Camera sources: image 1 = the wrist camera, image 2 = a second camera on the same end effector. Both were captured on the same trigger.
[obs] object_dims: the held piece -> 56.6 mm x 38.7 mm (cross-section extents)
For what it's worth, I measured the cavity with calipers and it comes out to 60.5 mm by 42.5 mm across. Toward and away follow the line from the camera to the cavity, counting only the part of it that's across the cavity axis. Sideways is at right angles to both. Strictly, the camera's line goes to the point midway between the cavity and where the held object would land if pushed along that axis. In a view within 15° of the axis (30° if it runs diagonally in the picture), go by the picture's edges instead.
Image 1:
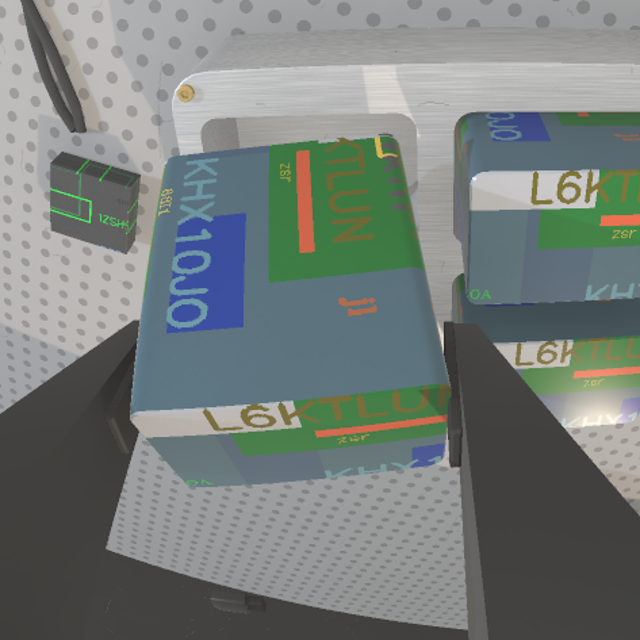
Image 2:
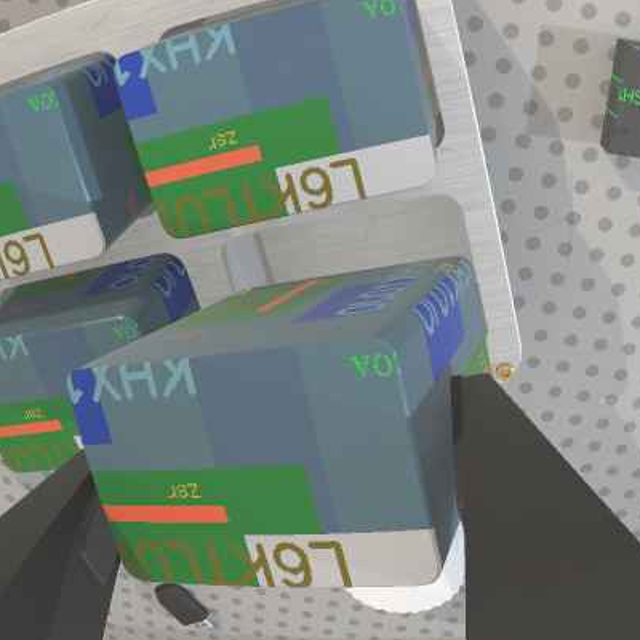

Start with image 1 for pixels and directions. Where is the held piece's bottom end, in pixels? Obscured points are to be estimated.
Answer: (288, 201)
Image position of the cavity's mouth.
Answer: (310, 184)
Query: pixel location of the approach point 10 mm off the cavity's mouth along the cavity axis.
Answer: (305, 202)
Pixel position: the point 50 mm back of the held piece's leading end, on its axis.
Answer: (295, 376)
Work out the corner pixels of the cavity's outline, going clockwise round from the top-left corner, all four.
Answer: (197, 119), (416, 112), (418, 245), (222, 246)
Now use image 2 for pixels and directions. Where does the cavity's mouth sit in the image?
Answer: (355, 295)
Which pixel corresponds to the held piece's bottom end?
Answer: (363, 355)
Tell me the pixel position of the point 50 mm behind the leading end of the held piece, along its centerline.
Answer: (277, 440)
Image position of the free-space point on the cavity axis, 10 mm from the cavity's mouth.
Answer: (351, 314)
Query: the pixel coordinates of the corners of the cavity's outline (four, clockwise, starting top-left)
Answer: (215, 241), (458, 190), (491, 345), (266, 385)
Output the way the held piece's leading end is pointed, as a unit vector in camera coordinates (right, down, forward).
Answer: [0.20, -0.14, 0.97]
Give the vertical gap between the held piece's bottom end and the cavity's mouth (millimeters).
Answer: 19.6 mm
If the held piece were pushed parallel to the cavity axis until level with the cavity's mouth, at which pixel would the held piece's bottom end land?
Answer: (370, 315)
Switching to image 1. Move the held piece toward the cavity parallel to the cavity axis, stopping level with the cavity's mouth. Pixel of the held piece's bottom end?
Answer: (300, 165)
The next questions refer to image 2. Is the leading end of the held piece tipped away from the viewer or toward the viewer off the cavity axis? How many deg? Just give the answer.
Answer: away, 11°
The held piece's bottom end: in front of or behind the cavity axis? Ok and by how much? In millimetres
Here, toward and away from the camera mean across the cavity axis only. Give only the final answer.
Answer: behind, 4.7 mm
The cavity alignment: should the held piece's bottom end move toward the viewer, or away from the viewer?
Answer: toward
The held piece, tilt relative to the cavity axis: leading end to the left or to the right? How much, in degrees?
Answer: right, 14°
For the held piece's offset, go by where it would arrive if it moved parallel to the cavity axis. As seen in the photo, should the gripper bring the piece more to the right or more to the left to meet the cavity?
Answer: It should bring it more to the left.
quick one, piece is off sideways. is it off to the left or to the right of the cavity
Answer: to the right
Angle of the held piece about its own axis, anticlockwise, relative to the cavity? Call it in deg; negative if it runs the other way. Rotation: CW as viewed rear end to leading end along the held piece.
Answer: 0
